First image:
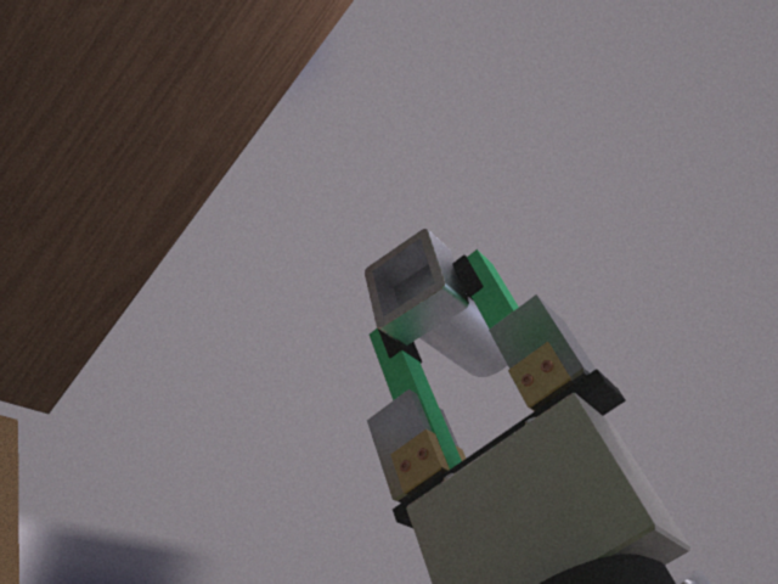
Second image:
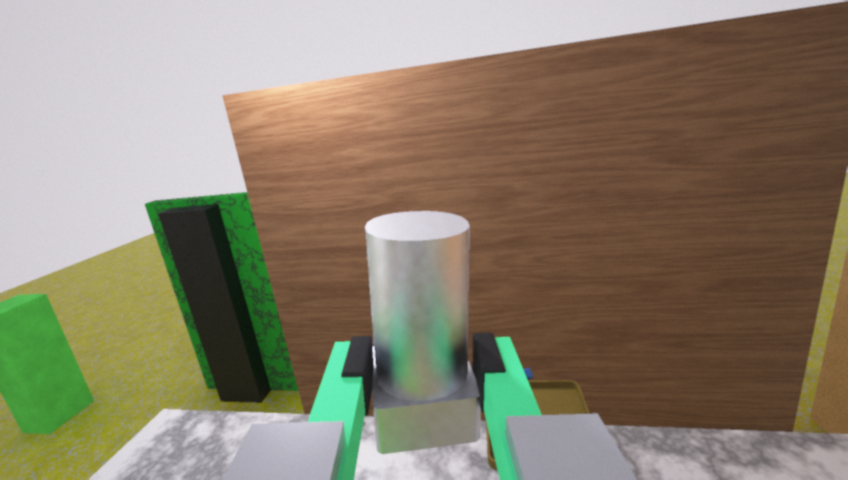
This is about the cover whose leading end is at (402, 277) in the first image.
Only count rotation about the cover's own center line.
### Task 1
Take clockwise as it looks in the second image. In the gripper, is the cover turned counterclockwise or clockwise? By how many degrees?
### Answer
Counterclockwise, 7°
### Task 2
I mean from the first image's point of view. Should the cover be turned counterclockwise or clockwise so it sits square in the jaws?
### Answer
Counterclockwise
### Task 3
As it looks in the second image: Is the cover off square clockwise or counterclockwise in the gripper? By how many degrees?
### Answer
Counterclockwise, 7°
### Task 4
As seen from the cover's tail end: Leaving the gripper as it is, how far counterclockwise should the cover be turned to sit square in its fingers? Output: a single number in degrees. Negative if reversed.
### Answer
-7
